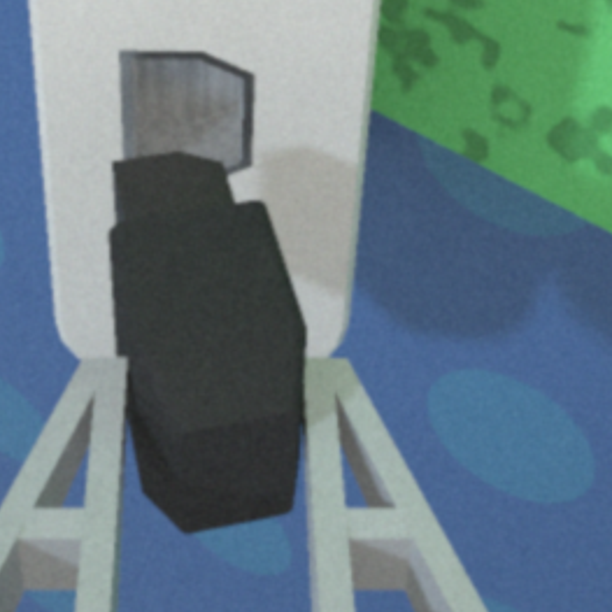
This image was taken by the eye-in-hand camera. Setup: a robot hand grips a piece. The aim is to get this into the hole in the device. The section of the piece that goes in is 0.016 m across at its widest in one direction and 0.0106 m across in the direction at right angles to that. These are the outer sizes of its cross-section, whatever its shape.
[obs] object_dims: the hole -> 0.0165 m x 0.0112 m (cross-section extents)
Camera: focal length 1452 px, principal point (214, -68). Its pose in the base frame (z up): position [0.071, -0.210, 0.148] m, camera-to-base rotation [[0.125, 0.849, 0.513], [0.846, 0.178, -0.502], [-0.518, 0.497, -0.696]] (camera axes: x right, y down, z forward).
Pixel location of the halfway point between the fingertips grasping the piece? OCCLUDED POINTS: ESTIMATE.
(214, 373)
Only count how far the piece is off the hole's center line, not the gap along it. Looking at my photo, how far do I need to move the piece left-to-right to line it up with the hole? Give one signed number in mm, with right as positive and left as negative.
+1.6 mm
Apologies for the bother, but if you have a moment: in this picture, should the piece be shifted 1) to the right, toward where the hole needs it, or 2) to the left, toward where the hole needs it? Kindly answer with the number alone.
1
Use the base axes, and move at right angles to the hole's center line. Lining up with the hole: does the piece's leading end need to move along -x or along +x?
-x
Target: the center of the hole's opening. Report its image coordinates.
(187, 120)
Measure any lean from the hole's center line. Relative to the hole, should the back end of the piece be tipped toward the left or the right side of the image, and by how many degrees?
Toward the left side, 12 degrees
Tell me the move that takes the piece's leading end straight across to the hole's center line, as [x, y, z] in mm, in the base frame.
[-1.7, 1.7, -0.9]
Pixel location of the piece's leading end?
(168, 209)
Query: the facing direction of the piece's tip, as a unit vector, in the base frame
[-0.12, -0.68, -0.72]
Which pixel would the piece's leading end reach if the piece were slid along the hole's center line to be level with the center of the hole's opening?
(171, 134)
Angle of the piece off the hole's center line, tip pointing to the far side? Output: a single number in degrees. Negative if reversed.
0
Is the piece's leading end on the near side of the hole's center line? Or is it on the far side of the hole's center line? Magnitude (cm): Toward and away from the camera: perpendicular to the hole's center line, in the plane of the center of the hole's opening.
0.20 cm to the far side
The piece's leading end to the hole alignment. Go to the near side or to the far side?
near side
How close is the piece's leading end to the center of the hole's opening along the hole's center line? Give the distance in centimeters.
1.04 cm
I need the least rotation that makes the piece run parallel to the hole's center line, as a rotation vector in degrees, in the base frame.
[12, -2, 0]
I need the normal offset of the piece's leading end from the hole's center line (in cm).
0.26
